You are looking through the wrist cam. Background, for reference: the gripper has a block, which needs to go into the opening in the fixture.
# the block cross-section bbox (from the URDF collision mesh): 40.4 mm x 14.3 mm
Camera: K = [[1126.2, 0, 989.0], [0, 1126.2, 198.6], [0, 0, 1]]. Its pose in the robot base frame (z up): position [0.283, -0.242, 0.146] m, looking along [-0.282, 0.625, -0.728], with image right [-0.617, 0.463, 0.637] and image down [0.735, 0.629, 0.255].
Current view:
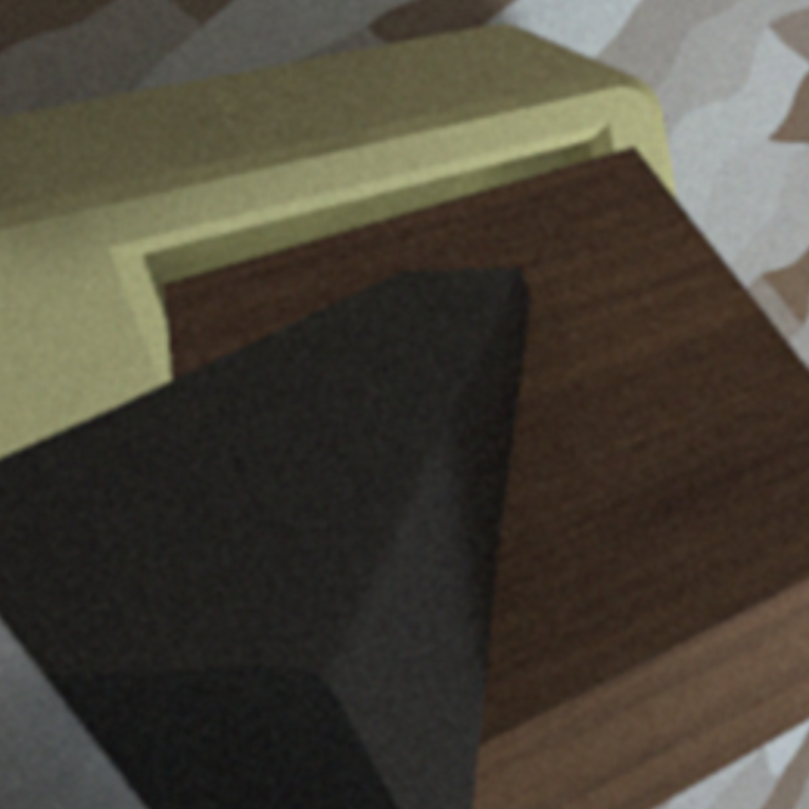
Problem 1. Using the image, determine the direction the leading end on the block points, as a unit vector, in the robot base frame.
[-0.19, -0.10, -0.98]
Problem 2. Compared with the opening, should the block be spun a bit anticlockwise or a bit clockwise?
clockwise
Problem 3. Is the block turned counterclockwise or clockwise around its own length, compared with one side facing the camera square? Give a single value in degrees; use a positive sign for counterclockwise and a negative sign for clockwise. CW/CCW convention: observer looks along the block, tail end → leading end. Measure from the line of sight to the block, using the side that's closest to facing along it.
-3
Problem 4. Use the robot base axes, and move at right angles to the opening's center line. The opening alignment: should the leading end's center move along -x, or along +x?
+x
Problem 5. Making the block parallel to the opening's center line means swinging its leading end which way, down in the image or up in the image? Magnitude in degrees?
down, 11 deg
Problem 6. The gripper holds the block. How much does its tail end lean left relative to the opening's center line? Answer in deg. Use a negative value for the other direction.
5
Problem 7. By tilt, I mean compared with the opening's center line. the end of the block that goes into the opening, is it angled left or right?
right
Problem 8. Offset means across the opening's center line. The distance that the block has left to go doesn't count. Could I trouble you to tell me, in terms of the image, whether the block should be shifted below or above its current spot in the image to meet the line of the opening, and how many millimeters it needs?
Below, 5.1 mm
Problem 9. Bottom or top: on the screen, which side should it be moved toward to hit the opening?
bottom
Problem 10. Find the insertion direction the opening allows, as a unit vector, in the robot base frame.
[0.00, 0.00, -1.00]
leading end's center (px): (440, 269)
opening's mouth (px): (413, 271)
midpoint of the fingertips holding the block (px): (497, 365)
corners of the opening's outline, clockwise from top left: (142, 260), (595, 143), (622, 279), (201, 420)
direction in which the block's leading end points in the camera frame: [-0.55, -0.45, 0.70]
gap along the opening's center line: 14.6 mm
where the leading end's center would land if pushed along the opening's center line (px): (401, 227)
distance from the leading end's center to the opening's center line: 5.1 mm
